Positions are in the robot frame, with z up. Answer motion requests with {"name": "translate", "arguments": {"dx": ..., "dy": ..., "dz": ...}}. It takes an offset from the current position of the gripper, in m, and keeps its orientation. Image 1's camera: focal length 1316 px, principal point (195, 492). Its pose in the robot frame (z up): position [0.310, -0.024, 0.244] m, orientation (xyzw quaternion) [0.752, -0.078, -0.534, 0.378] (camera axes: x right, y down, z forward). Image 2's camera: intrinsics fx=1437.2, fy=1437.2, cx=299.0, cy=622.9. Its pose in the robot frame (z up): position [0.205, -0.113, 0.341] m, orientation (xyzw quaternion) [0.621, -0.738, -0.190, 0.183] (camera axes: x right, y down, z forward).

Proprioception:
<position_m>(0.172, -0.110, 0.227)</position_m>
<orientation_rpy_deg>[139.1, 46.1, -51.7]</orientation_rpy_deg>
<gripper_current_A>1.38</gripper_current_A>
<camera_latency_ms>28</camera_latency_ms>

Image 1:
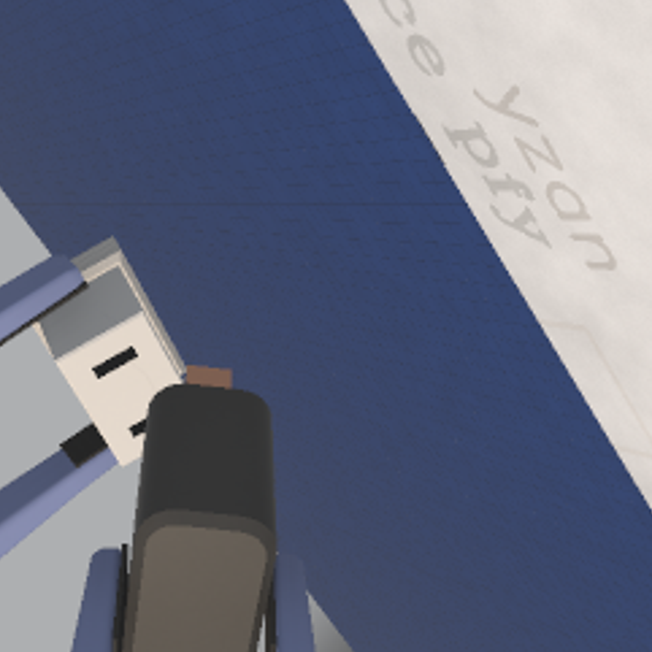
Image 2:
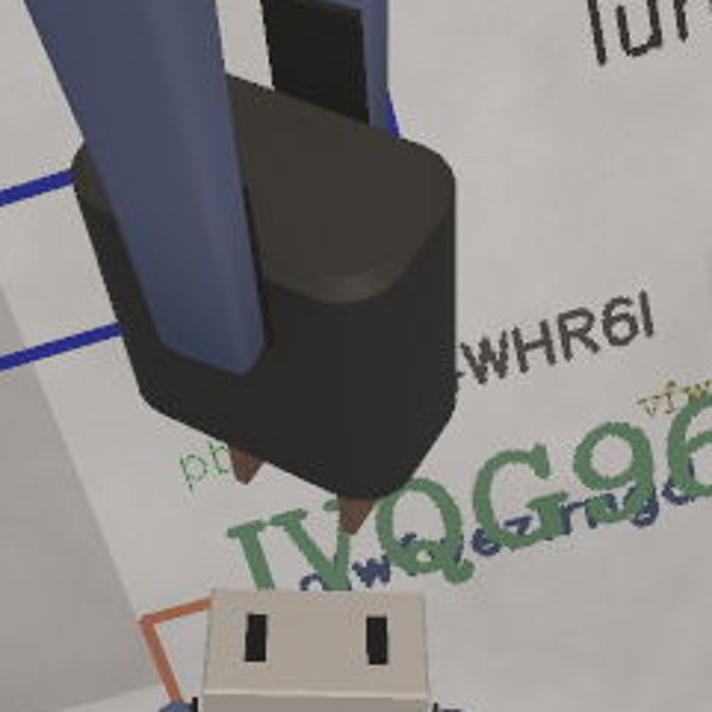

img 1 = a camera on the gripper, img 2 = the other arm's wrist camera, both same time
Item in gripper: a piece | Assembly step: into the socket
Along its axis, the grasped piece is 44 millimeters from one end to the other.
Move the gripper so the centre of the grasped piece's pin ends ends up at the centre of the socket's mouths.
{"name": "translate", "arguments": {"dx": -0.015, "dy": 0.002, "dz": 0.004}}
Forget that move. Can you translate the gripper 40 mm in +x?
{"name": "translate", "arguments": {"dx": 0.040, "dy": 0.000, "dz": 0.000}}
